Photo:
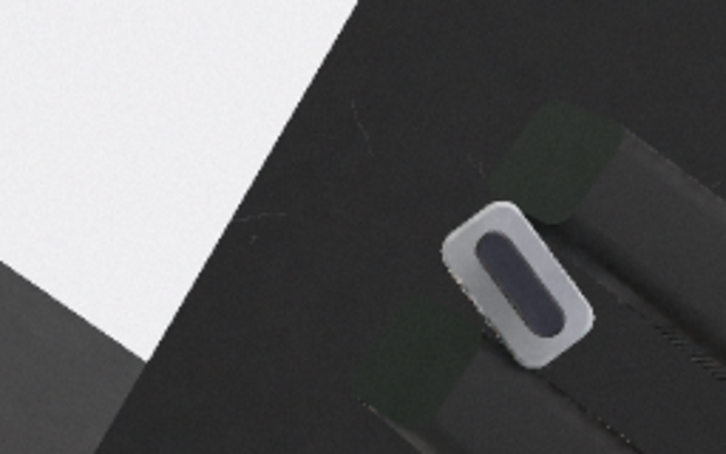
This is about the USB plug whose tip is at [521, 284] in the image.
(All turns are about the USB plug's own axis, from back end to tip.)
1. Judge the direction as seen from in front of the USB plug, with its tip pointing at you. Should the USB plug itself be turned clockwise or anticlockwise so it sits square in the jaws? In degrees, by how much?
anticlockwise, 19 deg
